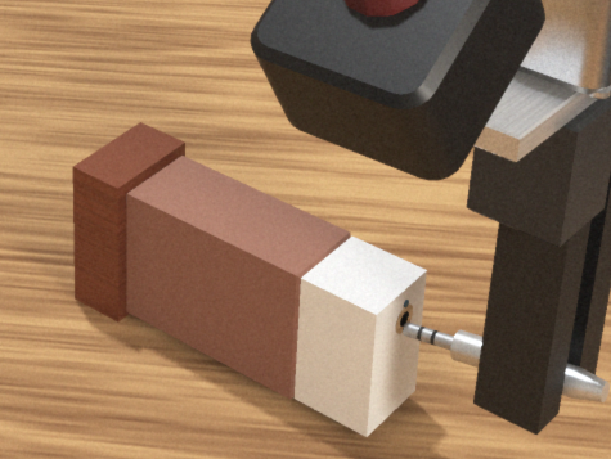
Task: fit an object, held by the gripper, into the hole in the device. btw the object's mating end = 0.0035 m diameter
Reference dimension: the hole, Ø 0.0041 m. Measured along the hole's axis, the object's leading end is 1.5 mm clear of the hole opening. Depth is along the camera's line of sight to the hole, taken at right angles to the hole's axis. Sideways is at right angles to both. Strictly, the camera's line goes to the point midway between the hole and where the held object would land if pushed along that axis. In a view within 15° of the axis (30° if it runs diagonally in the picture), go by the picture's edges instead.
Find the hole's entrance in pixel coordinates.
(404, 318)

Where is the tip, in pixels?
(404, 328)

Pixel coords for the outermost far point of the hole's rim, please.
(407, 320)

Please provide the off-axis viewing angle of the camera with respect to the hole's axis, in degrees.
68°

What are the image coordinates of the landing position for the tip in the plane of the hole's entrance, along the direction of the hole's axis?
(399, 325)

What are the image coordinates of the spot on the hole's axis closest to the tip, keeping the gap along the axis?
(409, 321)

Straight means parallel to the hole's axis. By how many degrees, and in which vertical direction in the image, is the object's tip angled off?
8° down

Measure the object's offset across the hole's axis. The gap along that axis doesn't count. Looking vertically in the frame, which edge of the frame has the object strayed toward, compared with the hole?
The bottom edge

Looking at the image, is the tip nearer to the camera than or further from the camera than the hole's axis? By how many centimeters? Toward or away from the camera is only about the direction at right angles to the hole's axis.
nearer, 0.1 cm
